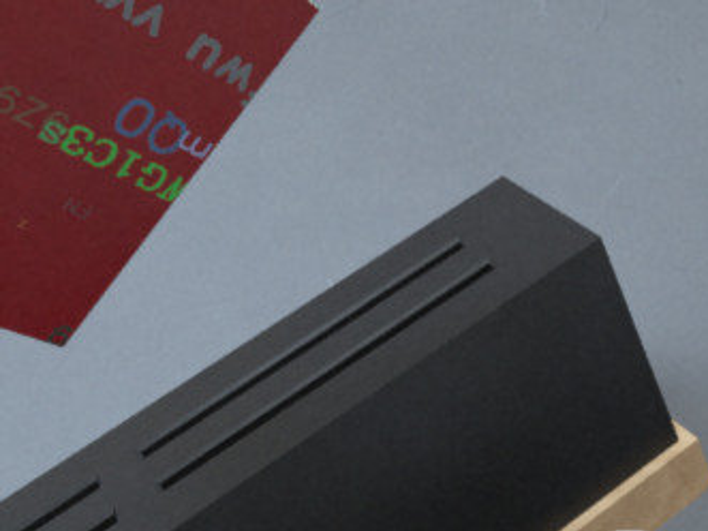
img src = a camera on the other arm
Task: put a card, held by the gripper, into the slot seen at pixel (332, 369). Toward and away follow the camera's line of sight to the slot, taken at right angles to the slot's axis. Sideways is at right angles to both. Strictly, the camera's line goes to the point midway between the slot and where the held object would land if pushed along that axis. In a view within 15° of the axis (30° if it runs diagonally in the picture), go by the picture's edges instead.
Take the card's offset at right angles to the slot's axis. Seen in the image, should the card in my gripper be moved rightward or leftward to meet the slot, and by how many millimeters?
Rightward, 2.1 mm

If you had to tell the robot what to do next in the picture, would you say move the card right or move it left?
I'd say move it right.

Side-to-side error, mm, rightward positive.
-2.1 mm

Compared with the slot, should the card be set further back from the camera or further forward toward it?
Further forward

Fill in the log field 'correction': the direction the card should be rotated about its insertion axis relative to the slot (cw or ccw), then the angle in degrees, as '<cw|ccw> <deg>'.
ccw 9

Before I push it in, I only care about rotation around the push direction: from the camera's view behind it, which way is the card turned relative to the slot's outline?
Clockwise

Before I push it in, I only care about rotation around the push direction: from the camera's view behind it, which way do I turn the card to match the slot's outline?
Counterclockwise

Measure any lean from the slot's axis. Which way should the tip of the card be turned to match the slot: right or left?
Left

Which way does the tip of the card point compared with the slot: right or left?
Right

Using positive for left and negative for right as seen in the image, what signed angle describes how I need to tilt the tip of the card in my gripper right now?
26°

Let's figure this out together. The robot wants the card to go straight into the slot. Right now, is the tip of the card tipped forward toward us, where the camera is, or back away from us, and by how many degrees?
Back away from us, 15 degrees.
